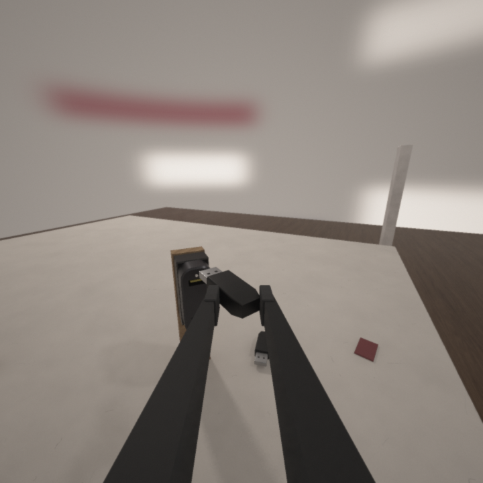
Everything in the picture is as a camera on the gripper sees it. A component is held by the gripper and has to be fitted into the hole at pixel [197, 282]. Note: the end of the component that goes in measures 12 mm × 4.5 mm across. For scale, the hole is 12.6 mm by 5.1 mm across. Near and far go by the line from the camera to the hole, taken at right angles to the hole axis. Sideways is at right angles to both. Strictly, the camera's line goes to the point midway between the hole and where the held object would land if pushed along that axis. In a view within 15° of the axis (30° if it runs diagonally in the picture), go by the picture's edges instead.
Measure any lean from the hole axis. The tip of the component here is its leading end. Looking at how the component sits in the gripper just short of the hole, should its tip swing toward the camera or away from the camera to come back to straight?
Its tip should swing 9.3° away from the camera.

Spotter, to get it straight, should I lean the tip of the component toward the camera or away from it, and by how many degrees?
Away from the camera, 9.3°

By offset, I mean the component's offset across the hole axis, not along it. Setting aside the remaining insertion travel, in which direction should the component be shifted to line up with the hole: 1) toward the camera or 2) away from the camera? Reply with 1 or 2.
2

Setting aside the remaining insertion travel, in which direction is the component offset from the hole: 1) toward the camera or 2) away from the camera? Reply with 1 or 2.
1

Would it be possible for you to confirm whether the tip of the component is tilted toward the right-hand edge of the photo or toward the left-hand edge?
It is tilted toward the left-hand edge.

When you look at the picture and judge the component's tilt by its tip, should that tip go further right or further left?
The tip should go further right.

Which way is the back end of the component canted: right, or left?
It's canted right.

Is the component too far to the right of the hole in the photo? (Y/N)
Y
